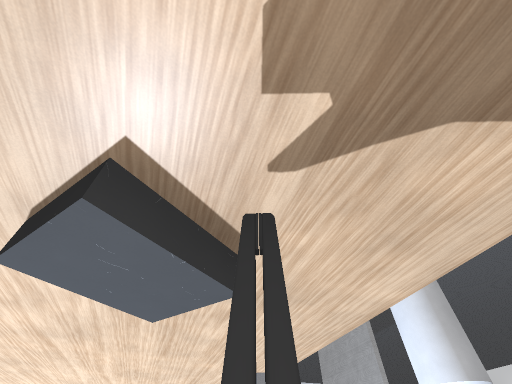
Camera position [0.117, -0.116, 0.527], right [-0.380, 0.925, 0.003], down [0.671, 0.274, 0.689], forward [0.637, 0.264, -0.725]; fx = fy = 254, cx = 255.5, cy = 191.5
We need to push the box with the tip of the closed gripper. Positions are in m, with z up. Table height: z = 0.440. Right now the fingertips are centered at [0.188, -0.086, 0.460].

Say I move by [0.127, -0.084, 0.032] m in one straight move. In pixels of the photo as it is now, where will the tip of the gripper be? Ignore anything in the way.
[23, 367]

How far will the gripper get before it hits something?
All the way
